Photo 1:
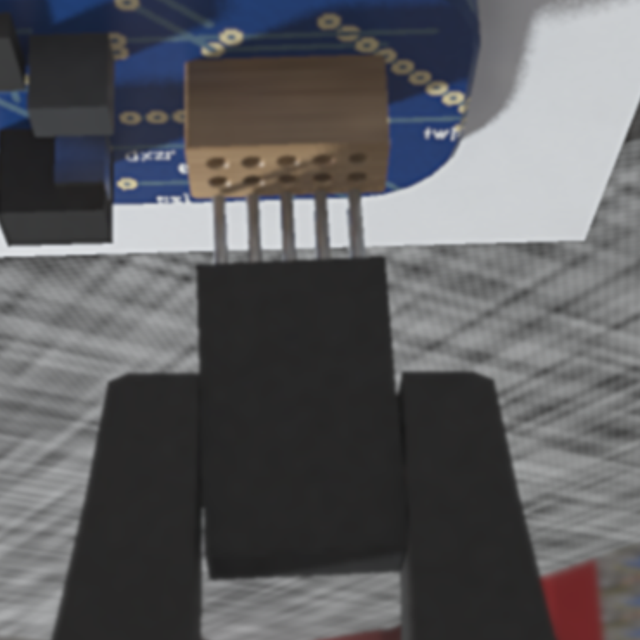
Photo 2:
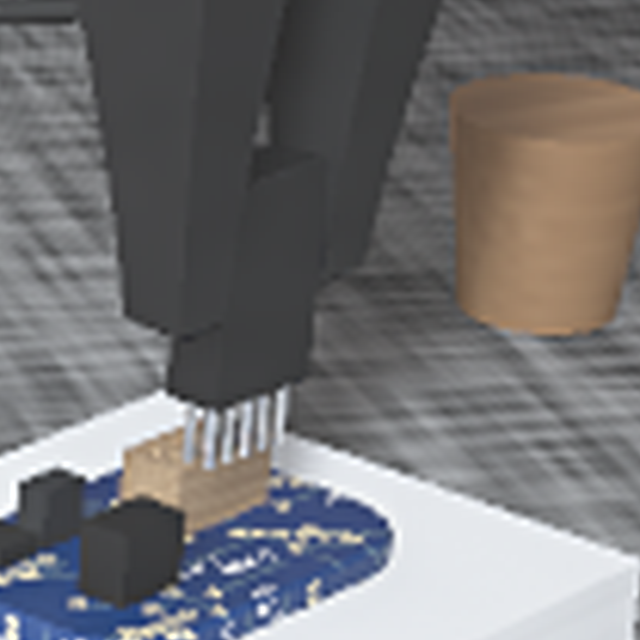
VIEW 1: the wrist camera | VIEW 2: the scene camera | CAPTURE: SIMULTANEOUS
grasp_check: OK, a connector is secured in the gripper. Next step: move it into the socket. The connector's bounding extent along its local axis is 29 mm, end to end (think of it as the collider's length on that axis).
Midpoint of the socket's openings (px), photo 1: (287, 171)
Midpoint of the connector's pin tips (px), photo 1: (286, 204)
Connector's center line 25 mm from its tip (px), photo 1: (303, 517)
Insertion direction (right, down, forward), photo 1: [-0.02, -0.95, 0.32]
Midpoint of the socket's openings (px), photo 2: (198, 440)
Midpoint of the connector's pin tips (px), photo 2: (232, 451)
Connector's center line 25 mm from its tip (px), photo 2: (252, 200)
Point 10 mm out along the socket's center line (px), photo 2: (206, 343)
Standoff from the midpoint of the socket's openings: 0.3 mm
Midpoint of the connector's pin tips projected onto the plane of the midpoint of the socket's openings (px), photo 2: (232, 454)
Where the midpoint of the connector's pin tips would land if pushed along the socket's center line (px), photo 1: (286, 200)
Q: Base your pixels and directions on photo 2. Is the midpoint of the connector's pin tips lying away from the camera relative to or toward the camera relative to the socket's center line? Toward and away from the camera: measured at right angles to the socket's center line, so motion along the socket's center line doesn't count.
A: Toward
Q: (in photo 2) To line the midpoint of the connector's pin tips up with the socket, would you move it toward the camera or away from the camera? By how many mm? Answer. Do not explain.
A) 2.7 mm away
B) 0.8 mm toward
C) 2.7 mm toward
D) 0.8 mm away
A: A
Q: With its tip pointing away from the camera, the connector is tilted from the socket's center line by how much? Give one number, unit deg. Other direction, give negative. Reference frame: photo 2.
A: -1.8
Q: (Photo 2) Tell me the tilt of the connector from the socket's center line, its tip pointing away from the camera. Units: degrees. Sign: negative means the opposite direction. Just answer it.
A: -1.8
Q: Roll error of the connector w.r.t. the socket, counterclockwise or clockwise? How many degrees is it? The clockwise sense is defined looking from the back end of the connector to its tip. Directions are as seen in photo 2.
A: Clockwise, 0.6°
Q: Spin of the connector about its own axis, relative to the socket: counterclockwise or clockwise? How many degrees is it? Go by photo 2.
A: Clockwise, 0.6°
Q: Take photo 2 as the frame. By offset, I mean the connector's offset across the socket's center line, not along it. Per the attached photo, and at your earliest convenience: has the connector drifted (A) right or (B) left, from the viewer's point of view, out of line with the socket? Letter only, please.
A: A
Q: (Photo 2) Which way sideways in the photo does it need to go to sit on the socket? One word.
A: left
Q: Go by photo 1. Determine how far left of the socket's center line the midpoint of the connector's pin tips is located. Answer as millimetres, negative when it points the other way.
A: 0.2
